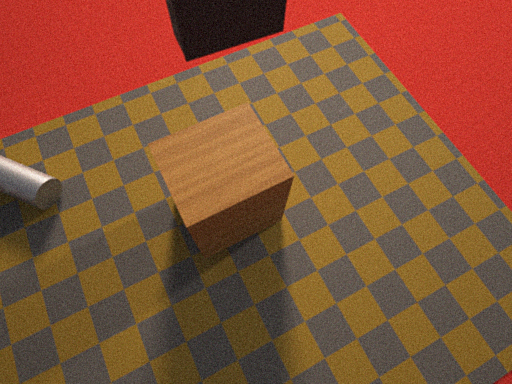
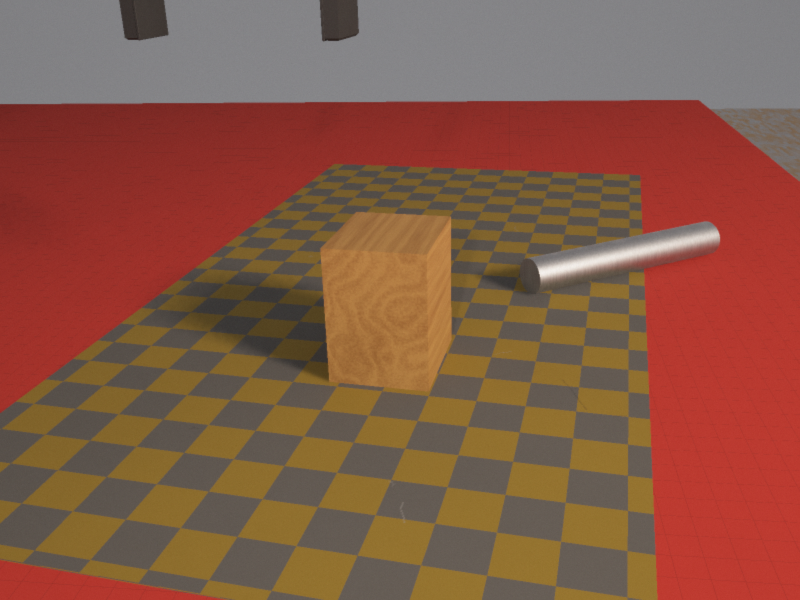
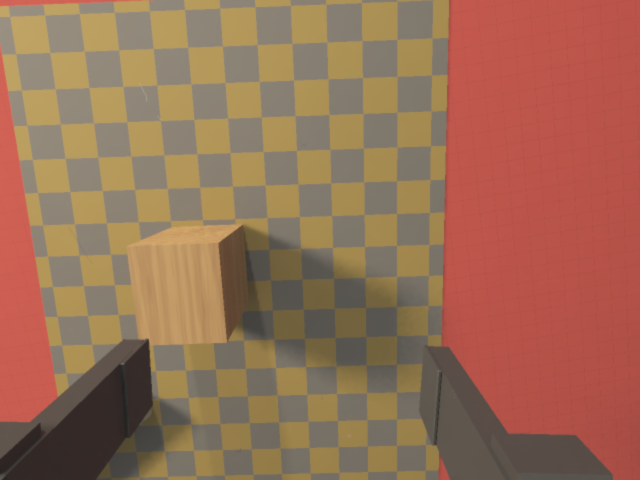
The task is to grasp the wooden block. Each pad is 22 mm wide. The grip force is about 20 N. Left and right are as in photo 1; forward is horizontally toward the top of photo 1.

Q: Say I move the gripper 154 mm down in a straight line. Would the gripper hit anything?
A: Yes.
